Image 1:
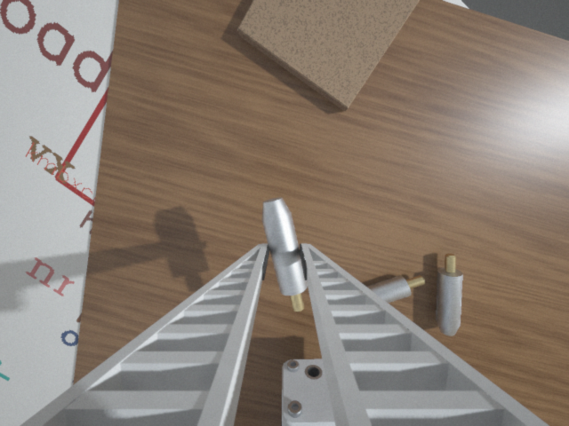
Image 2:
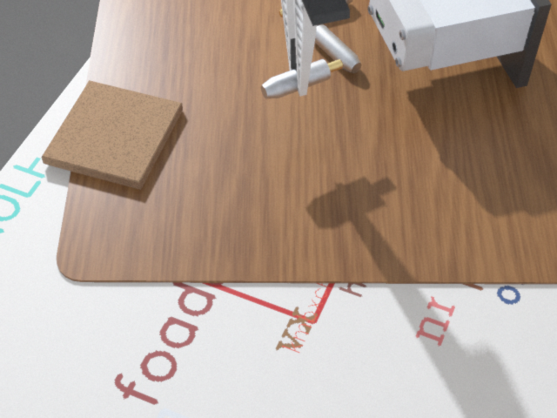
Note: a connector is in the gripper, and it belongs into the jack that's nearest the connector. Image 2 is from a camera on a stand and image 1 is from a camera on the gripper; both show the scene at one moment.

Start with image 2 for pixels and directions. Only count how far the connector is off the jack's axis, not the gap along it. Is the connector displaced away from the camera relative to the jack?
No
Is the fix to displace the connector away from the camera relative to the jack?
Yes
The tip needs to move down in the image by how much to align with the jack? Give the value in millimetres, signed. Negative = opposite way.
-3.0
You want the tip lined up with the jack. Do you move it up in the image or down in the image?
up
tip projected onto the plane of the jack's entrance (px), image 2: (399, 51)
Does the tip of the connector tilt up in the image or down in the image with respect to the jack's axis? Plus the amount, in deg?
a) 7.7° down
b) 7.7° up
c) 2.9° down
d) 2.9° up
b
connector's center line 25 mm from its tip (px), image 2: (304, 77)
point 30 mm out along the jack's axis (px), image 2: (347, 57)
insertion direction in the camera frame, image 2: [0.96, -0.22, 0.17]
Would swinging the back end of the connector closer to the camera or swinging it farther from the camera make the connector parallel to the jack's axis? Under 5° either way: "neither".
farther
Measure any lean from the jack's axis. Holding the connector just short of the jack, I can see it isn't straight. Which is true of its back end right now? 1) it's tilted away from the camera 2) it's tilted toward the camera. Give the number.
2
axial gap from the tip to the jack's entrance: 35.9 mm
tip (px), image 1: (298, 309)
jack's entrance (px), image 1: (313, 371)
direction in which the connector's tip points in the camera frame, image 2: [0.88, -0.36, 0.29]
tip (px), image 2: (341, 63)
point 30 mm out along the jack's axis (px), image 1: (313, 317)
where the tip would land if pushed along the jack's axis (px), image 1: (299, 376)
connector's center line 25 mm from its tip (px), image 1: (286, 258)
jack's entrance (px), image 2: (394, 47)
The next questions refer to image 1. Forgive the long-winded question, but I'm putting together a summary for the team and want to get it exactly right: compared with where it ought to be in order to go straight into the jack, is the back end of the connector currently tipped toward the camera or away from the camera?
Toward
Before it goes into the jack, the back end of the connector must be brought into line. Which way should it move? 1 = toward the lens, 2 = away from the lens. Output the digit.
2
